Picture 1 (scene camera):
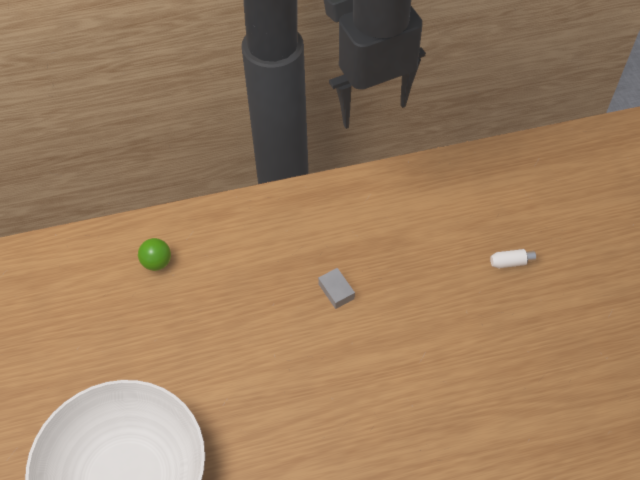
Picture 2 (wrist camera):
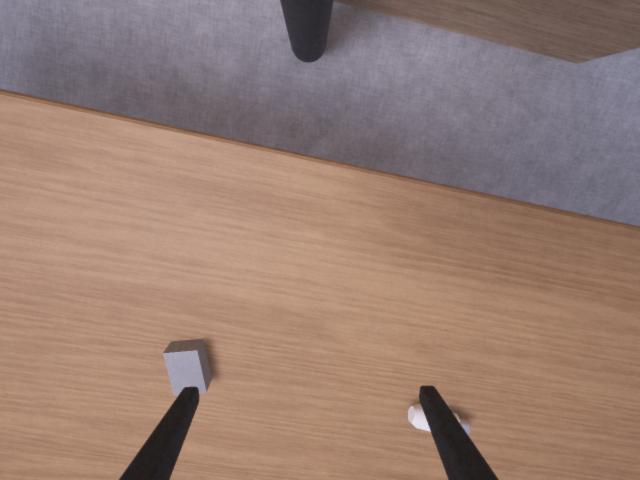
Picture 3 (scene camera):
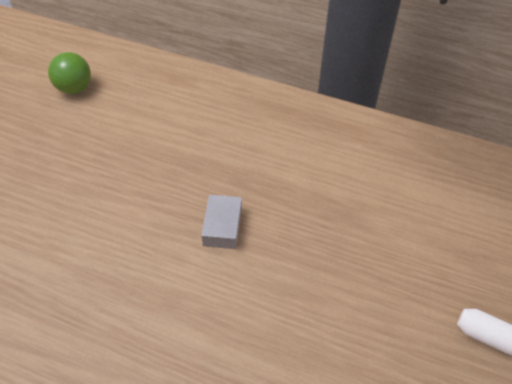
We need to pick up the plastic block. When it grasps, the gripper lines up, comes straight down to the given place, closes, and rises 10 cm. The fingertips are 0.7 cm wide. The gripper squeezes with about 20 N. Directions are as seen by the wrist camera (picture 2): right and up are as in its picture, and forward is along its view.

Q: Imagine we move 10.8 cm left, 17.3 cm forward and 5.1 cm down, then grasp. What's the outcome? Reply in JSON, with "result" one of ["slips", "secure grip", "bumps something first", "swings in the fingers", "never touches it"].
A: {"result": "secure grip"}

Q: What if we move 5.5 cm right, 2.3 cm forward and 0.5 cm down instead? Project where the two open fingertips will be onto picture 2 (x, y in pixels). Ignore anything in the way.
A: [367, 379] and [546, 378]

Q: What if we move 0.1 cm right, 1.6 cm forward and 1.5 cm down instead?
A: [218, 415] and [409, 414]

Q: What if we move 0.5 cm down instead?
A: [199, 410] and [419, 408]

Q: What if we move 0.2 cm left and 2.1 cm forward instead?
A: [215, 367] and [398, 367]

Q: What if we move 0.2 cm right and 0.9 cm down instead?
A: [205, 424] and [425, 422]

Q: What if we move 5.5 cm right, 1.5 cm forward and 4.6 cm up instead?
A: [370, 243] and [560, 244]

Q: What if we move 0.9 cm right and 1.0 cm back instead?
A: [217, 410] and [460, 408]
